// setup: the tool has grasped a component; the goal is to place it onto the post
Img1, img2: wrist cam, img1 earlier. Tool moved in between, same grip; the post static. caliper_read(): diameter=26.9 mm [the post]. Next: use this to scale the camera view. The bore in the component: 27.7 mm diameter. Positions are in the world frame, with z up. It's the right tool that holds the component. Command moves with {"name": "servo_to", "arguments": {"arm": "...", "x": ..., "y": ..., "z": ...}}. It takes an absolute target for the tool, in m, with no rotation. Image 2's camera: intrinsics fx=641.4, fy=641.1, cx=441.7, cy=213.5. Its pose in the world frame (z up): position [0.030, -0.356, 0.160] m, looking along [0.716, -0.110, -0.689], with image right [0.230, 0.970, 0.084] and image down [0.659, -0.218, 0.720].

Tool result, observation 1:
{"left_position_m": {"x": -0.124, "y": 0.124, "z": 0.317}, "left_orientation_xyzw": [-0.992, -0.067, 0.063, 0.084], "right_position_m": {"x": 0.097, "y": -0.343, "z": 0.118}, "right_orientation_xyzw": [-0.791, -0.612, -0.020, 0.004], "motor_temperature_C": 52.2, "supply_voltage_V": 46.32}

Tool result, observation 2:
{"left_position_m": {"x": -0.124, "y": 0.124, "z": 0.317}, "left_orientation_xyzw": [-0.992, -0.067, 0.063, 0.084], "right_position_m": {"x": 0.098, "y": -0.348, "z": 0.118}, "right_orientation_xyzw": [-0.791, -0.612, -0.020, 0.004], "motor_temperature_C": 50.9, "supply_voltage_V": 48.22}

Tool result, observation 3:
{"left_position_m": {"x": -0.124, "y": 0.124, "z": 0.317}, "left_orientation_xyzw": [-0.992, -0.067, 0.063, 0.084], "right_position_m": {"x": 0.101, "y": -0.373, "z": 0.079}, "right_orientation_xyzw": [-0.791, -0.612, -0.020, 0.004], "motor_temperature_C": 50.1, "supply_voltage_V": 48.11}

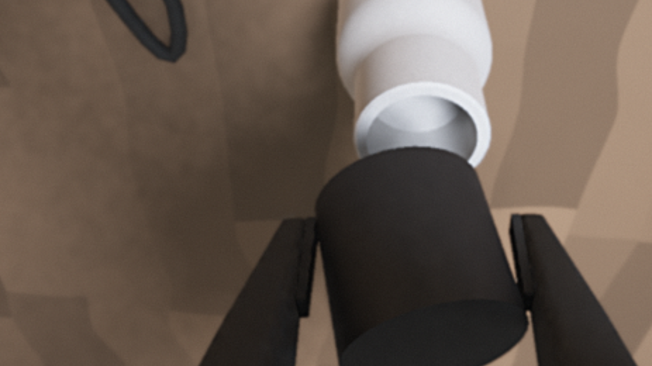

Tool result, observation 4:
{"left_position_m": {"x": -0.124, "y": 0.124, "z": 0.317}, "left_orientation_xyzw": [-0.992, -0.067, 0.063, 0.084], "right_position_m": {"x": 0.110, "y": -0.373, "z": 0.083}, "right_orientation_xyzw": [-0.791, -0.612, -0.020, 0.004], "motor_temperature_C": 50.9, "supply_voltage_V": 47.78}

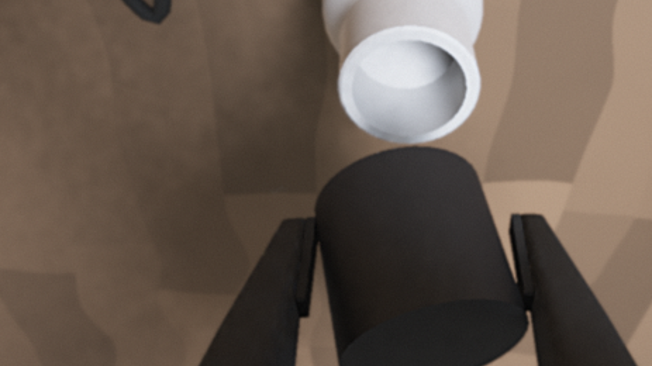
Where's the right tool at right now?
{"x": 0.110, "y": -0.373, "z": 0.083}

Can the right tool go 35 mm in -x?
{"name": "servo_to", "arguments": {"arm": "right", "x": 0.075, "y": -0.373, "z": 0.083}}
